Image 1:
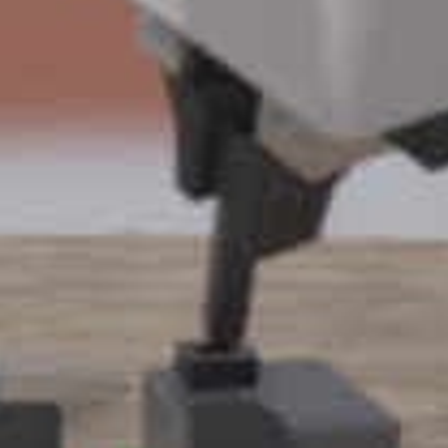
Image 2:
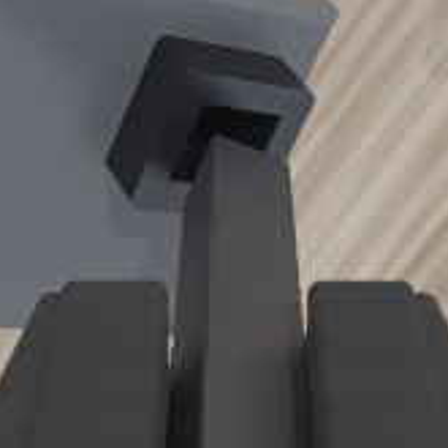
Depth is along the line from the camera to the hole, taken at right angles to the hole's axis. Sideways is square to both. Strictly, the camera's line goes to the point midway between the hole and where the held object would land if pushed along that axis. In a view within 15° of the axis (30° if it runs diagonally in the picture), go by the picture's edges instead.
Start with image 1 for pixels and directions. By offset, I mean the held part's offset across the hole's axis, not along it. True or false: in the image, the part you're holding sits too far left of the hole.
False

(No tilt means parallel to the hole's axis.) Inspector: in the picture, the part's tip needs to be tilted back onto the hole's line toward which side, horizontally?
Right

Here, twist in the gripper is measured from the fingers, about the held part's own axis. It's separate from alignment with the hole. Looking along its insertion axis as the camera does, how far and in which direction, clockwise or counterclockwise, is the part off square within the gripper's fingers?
It's 23° clockwise off square in the fingers.

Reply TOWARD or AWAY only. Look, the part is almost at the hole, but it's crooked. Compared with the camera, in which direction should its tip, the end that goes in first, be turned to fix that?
TOWARD
